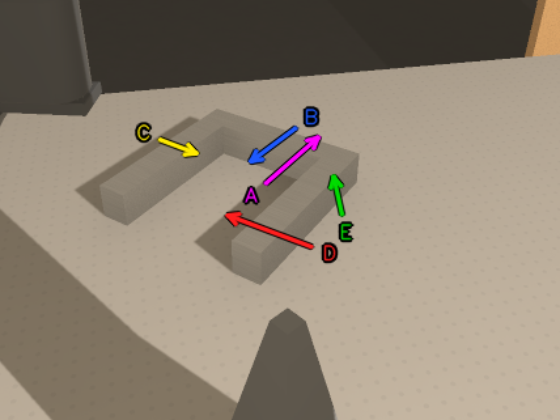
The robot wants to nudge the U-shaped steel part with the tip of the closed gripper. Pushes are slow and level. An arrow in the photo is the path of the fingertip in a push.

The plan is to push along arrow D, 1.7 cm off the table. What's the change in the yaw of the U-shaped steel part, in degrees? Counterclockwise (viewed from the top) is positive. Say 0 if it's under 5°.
-22
